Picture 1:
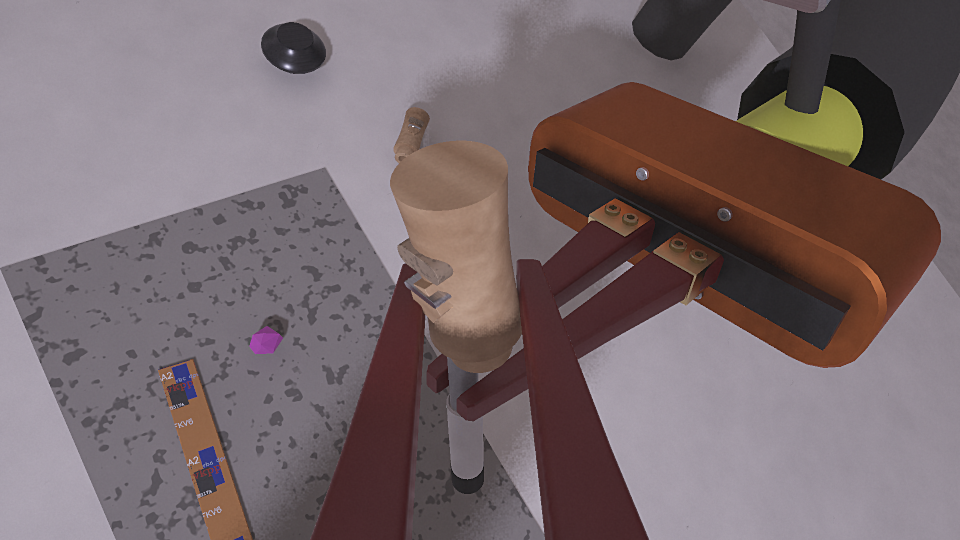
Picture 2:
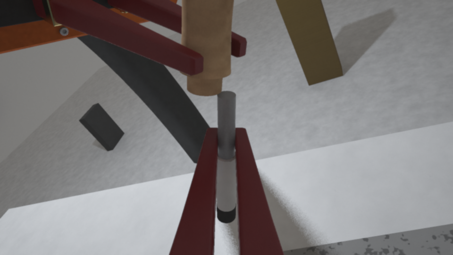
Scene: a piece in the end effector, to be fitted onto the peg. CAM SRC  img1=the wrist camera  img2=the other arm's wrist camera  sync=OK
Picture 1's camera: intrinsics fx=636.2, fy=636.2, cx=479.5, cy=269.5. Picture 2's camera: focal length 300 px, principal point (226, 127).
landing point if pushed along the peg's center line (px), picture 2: (204, 92)
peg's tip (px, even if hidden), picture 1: (461, 324)
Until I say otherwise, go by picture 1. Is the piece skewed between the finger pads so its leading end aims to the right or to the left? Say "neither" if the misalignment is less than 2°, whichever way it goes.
right
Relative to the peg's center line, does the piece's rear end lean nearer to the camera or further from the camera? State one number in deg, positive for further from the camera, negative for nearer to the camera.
0
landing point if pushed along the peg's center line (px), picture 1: (480, 351)
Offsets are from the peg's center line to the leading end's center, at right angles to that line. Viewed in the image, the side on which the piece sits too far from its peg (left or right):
Right
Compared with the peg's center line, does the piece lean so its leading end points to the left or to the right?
right
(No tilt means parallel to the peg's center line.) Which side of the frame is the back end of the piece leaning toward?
Left
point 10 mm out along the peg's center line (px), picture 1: (460, 297)
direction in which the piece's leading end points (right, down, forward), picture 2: [-0.07, 0.88, 0.47]
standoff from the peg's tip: 1.3 mm
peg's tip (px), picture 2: (226, 94)
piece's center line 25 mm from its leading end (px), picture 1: (467, 275)
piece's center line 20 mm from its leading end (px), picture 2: (206, 44)
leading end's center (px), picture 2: (204, 89)
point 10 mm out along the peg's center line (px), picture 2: (226, 73)
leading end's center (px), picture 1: (480, 348)
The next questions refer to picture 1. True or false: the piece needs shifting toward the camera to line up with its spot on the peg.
False
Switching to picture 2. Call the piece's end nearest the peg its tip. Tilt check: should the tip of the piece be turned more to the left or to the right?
right
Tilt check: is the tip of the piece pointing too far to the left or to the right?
left
